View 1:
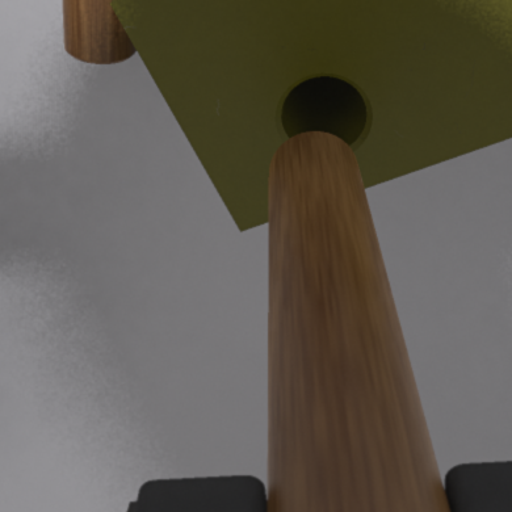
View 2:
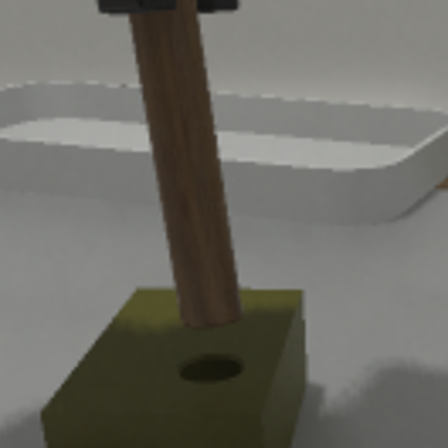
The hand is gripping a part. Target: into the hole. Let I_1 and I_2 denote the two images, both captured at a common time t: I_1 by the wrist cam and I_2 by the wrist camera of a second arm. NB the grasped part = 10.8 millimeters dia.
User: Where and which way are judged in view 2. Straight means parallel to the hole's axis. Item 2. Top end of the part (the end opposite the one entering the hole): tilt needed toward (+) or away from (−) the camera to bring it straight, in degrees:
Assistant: 8°
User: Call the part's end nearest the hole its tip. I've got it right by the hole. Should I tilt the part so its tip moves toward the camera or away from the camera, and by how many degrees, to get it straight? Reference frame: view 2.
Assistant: Tip away from the camera, 8°
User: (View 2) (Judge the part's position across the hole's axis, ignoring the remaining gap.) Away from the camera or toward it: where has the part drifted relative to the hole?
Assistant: Toward it
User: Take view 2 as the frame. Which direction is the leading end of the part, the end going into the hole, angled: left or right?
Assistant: right
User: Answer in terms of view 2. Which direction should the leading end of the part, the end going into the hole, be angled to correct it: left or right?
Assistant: left
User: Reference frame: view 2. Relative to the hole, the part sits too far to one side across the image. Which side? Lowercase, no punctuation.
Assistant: right
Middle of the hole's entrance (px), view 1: (323, 118)
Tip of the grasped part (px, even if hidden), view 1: (313, 171)
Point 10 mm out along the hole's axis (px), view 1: (322, 156)
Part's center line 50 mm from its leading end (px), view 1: (351, 473)
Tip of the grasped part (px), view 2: (212, 320)
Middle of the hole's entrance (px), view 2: (211, 367)
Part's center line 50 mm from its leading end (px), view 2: (165, 25)
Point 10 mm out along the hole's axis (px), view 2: (206, 317)
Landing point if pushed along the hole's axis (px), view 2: (217, 371)
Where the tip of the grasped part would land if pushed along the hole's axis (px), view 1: (315, 133)
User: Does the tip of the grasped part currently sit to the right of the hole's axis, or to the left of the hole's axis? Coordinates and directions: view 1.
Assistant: Left
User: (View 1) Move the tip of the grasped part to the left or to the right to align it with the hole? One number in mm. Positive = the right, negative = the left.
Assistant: 1.0
